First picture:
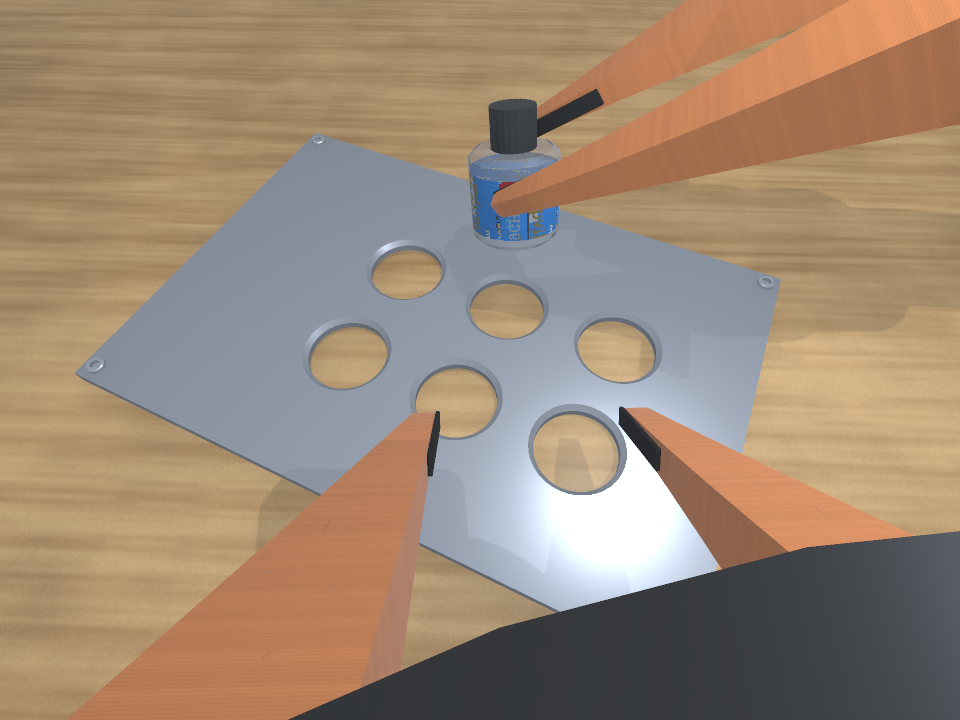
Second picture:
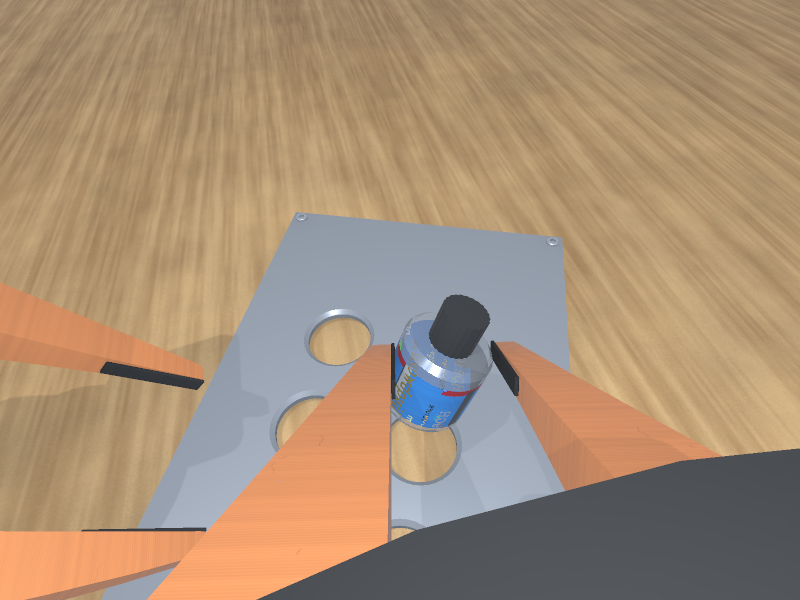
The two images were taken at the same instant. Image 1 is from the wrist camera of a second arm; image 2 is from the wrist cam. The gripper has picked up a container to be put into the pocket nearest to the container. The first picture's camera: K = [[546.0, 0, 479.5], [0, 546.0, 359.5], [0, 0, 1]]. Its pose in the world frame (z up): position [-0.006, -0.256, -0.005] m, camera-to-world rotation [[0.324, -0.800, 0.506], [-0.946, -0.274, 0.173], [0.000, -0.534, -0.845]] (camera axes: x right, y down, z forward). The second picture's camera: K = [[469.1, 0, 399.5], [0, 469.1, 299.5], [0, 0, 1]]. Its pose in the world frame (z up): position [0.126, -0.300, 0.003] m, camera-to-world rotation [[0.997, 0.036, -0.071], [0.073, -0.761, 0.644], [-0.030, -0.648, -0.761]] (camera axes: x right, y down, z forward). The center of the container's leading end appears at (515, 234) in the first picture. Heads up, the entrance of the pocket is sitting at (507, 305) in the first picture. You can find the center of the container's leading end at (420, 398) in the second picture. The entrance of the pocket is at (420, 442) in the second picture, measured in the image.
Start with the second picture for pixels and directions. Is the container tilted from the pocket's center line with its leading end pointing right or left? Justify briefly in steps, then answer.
Leading end at (420, 398)
30 mm back along its center line: (453, 336)
If it were straight, that would be at (420, 346)
The difference has a component of 33.1 px right
At about 3.51 px/mm, that's 33.1 / 3.51 = 9.4 mm
Its upper end leans asin(9.4 / 30) = 18° that way, so its leading end points left
Final answer: Left
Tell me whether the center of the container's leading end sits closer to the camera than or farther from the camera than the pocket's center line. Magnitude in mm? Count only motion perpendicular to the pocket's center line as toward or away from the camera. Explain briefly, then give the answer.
The second picture: leading end at (420, 398), pocket at (420, 442)
The first picture: leading end at (515, 234), pocket at (507, 305)
Let g be the gap along the axis, d the offset away from the second picture's camera, and s the offset to the right in the second picture
s ≈ 0.1 mm
In the second picture it looks 14.1 mm out along the axis: 0.4 g + 0.92 d = 14.1
In the first picture it looks 23.6 mm out along the axis: 0.62 g + 0.16 d + 0.77 s = 23.6
Solving: g = 38.3 mm, d = -1.3 mm
Final answer: Closer, 1.3 mm
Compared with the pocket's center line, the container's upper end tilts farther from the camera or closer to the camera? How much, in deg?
Farther, 10 degrees
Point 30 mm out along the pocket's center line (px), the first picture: (510, 251)
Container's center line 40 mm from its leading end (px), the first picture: (512, 105)
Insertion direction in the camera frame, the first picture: [0.00, 0.53, 0.85]
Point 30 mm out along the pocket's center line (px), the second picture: (420, 406)
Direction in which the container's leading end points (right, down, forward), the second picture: [-0.29, 0.73, 0.62]
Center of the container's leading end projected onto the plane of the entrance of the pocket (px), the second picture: (420, 446)
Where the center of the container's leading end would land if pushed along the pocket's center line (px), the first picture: (510, 305)
